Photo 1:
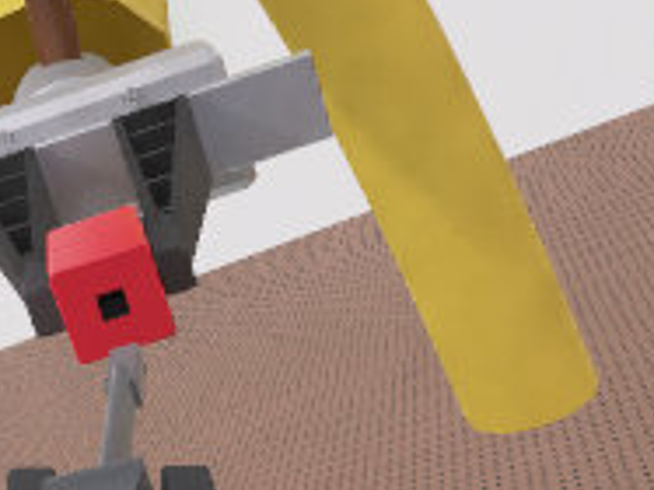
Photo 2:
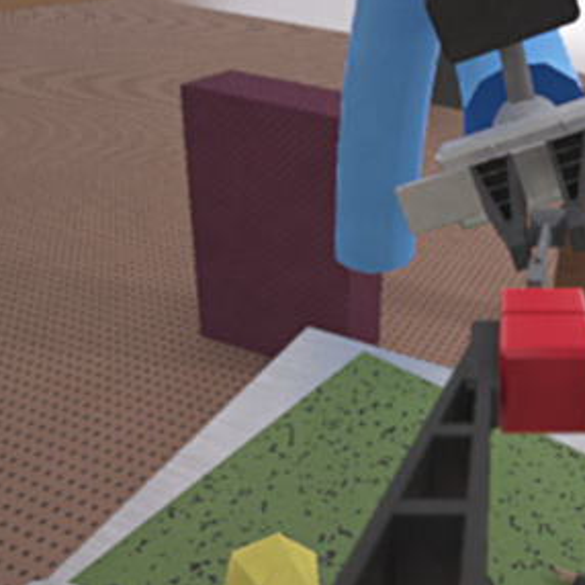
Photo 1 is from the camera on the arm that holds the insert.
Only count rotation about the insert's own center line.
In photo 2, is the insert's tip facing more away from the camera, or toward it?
Toward

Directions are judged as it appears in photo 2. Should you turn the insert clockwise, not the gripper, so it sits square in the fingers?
No
